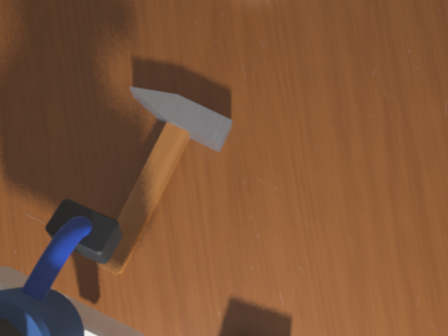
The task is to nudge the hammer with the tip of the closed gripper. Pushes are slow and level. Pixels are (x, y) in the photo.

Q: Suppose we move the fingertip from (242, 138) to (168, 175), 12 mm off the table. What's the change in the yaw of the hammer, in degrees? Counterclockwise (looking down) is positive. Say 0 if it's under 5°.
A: -32
